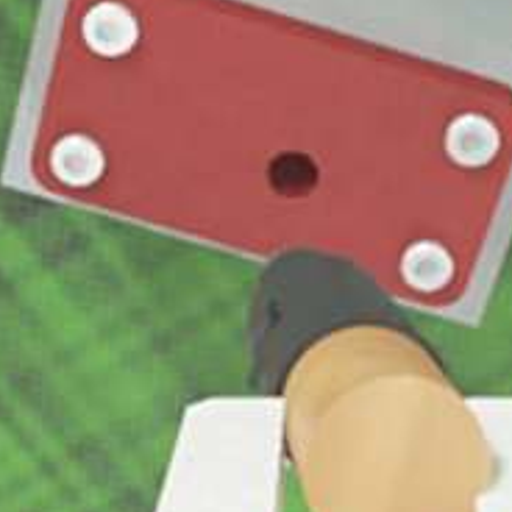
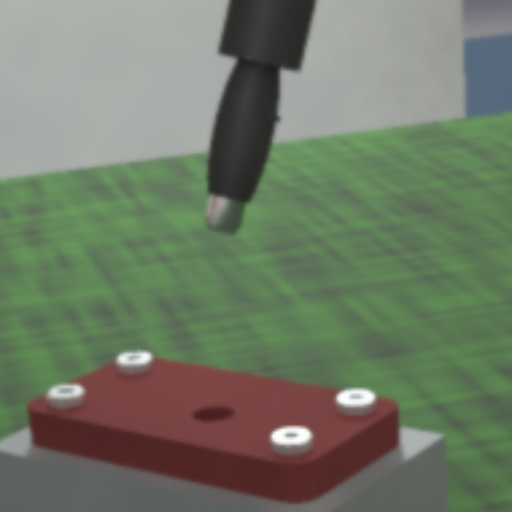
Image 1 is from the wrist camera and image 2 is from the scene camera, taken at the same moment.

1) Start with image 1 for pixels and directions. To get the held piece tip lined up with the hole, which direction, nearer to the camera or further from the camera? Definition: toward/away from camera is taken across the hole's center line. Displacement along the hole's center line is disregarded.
further
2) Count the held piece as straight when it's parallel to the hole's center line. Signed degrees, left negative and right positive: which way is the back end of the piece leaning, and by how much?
+8°
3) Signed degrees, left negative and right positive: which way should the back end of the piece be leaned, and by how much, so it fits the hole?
-8°
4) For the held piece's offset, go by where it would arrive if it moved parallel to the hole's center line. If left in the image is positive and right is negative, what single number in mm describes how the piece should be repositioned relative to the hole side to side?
+2.3 mm
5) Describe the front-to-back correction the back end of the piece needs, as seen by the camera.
Leaning away from the camera
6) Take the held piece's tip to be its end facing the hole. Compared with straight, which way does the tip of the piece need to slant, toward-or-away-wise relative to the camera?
Toward the camera
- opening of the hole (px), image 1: (292, 176)
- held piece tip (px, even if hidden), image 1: (289, 271)
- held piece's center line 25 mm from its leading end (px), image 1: (320, 327)
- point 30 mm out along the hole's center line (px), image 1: (258, 297)
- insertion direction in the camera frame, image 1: [0.06, -0.37, 0.93]
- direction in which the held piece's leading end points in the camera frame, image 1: [-0.15, -0.10, 0.98]
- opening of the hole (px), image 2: (213, 413)
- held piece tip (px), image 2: (221, 231)
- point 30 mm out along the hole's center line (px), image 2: (197, 218)
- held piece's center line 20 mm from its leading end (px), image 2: (251, 95)
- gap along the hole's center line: 27.7 mm
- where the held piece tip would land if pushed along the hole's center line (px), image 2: (235, 410)
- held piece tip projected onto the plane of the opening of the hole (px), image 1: (316, 163)
